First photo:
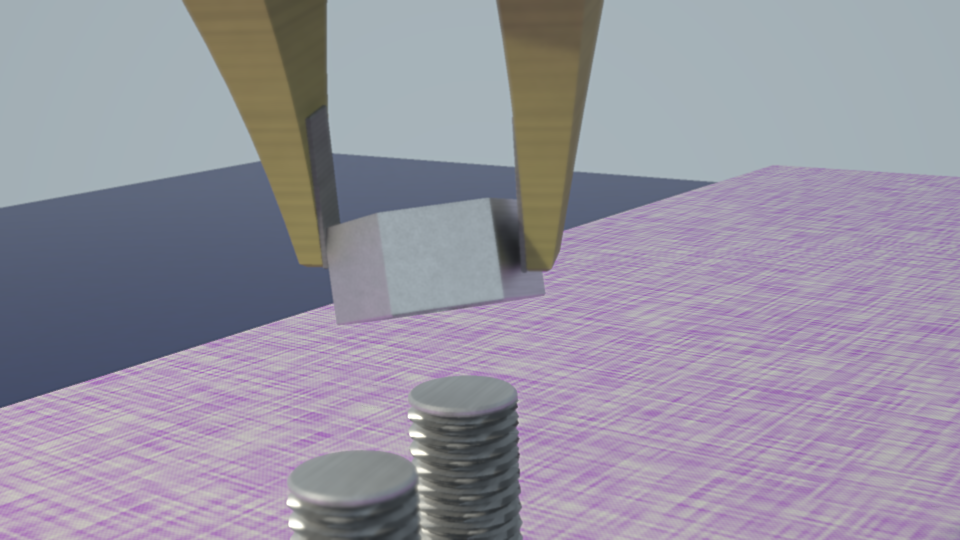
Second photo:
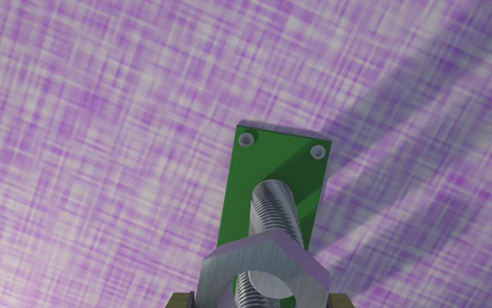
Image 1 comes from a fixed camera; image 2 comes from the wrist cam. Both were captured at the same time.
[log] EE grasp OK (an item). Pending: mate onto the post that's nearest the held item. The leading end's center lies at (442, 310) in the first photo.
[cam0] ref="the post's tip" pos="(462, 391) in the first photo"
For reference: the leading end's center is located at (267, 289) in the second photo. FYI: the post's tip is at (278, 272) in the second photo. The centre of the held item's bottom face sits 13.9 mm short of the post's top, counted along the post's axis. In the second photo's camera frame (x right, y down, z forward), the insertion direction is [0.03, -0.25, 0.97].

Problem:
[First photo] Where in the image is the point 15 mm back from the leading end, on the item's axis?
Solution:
(429, 225)

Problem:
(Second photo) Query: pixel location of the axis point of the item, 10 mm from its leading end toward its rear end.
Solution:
(261, 302)

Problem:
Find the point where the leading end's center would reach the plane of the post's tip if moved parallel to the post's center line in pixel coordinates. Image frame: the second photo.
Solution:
(266, 266)

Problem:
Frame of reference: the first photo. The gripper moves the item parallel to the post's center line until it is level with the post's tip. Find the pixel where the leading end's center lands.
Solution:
(445, 386)

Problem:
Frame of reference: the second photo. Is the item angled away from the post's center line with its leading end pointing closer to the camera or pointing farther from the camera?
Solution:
Farther

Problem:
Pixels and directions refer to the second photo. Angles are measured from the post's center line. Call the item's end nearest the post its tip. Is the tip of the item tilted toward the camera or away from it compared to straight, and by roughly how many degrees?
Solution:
Away from the camera, 14°

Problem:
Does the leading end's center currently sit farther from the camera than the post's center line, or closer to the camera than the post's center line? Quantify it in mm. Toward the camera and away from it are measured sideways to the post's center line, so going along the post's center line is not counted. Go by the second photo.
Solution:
Closer, 2.6 mm

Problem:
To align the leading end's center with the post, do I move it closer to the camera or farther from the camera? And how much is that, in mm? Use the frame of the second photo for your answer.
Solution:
Farther, 2.6 mm

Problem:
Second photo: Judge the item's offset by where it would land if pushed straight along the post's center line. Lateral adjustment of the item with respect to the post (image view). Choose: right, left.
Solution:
Right

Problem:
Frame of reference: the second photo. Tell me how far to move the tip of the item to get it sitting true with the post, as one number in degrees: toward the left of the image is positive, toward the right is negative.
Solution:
9°

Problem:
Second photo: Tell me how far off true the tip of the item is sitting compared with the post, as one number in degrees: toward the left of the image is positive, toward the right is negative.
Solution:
-9°

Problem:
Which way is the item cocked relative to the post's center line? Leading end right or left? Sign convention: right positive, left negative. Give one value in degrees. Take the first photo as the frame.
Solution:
6

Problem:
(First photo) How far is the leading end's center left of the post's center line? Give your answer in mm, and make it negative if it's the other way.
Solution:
3.0
